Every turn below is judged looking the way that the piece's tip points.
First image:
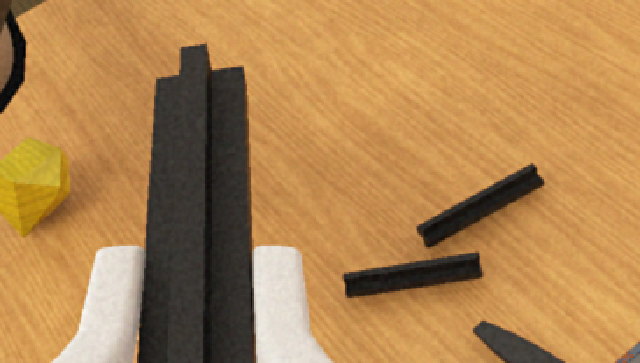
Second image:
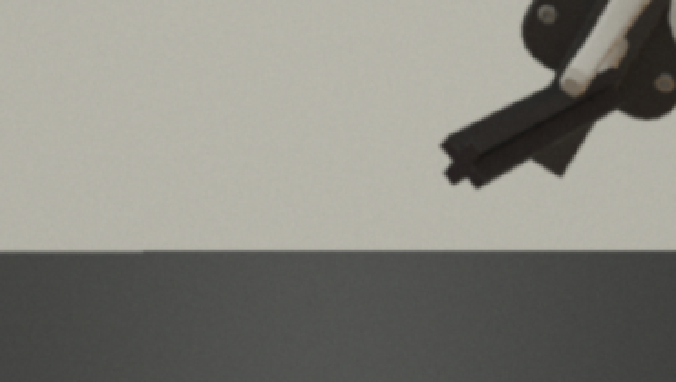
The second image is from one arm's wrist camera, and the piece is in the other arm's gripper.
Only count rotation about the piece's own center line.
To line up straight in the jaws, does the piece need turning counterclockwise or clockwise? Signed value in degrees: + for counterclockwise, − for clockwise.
-9.6

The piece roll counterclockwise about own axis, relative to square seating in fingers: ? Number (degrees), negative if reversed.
9.6
